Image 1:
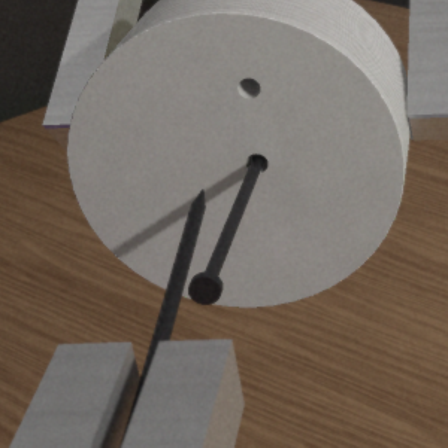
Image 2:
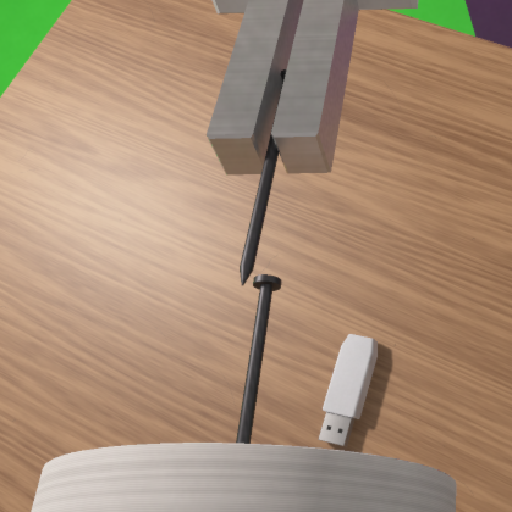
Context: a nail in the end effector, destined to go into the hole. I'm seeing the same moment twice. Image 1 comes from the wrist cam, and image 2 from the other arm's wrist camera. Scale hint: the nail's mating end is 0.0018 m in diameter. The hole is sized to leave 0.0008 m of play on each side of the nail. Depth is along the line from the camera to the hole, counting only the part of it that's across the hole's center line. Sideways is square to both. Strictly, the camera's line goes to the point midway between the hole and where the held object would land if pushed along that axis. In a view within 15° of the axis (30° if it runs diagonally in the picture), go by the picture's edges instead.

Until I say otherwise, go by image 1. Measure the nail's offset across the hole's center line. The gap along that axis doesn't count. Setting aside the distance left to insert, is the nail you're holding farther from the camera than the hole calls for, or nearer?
Farther
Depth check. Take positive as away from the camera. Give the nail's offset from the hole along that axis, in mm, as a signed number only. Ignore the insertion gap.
+2.0
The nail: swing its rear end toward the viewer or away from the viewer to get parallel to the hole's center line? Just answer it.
toward
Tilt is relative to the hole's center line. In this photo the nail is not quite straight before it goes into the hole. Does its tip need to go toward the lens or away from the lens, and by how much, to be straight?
Away from the lens, 10°
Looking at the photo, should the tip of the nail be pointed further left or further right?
It should be pointed further right.
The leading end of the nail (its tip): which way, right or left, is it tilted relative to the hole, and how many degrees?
Left, 8°
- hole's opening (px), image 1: (249, 88)
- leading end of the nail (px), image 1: (202, 189)
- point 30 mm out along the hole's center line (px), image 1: (188, 210)
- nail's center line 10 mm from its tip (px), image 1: (184, 255)
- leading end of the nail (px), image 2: (242, 285)
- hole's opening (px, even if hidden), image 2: (200, 464)
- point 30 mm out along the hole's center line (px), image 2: (242, 231)
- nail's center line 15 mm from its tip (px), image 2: (261, 200)
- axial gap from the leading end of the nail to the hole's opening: 23.0 mm
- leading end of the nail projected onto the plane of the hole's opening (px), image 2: (211, 467)
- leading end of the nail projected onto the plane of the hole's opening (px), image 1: (246, 100)
